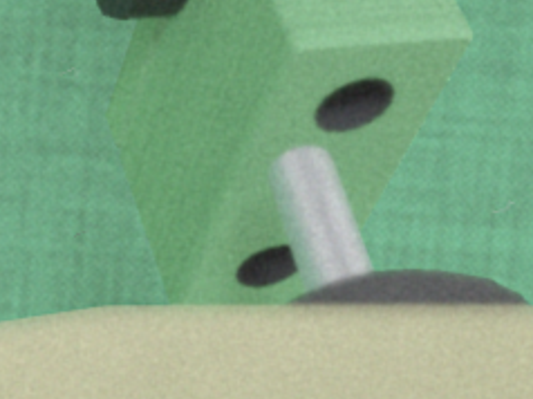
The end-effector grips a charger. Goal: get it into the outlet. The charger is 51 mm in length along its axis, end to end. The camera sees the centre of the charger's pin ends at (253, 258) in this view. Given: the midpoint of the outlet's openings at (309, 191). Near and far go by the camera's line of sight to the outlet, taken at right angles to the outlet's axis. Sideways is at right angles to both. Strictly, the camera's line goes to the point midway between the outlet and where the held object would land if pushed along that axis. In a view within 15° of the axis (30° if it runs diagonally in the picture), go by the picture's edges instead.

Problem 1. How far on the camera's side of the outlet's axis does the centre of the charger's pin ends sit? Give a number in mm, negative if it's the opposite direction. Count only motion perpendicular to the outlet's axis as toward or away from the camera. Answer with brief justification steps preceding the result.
Leading end at (253, 258), outlet at (309, 191)
Gap along the axis ≈ 6.2 mm
Pushed straight in, it lands at (229, 194)
Its miss has a component of 26.3 px closer to the camera
Scale that way ≈ 7.33 px/mm
Offset = 26.3 / 7.33 = 3.6 mm
Answer: 3.6
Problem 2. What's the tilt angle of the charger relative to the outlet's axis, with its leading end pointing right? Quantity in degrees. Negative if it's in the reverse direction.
3
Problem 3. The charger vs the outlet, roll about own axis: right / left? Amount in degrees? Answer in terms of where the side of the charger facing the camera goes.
right, 3°
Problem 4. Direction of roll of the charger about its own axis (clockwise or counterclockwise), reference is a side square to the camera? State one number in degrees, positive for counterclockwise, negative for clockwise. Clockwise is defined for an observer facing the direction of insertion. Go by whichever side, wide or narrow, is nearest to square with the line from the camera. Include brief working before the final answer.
Across its leading end, its midline runs from (226, 257) to (280, 259)
Square to the camera, that would run from (225, 266) to (282, 249)
So it's rolled about 30° clockwise
Answer: -30
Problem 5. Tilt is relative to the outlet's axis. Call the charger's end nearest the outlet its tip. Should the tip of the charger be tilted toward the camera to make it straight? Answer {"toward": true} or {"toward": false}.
{"toward": true}
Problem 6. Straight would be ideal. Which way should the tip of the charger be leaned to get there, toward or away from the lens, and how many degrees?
Toward the lens, 8°
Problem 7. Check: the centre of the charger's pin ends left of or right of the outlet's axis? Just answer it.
left
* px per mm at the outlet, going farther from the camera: 7.2
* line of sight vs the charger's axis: 49°
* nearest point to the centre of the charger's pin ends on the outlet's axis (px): (336, 254)
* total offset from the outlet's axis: 6.6 mm
